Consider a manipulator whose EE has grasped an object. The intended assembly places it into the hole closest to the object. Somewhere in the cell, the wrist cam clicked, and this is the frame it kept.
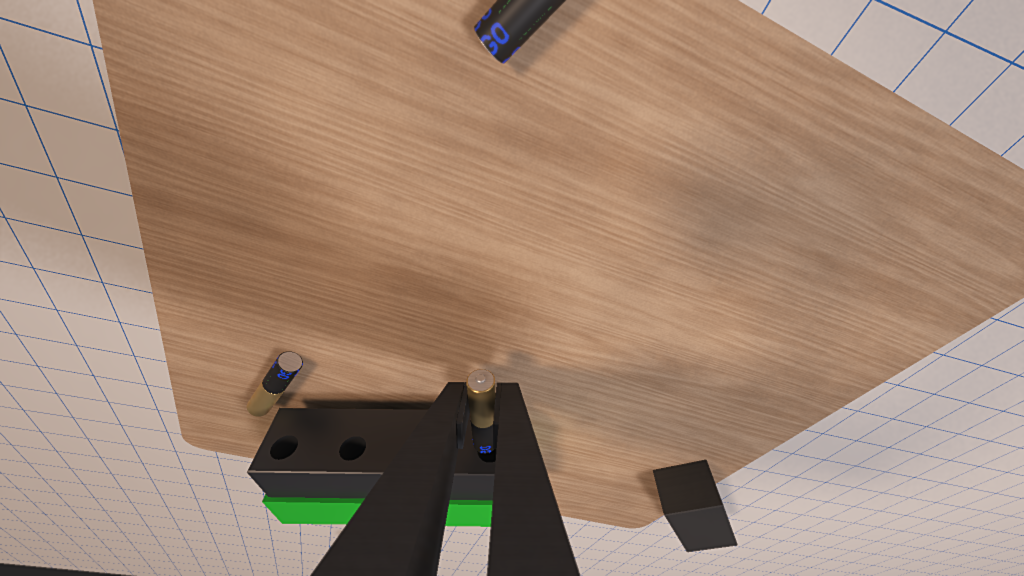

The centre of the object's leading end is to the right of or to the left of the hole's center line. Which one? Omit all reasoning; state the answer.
Left
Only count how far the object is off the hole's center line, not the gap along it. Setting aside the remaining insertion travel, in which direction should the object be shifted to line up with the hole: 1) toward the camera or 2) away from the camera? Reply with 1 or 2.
1
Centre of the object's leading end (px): [485, 442]
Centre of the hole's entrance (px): [490, 450]
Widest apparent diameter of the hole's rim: 26 px
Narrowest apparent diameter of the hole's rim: 24 px
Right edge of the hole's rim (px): [503, 448]
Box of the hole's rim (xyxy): [477, 438, 503, 462]
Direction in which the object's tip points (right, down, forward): [-0.01, 0.76, 0.65]
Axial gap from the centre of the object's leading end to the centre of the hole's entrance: 1.6 mm
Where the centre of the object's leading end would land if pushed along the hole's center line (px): [485, 444]
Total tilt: 0 degrees
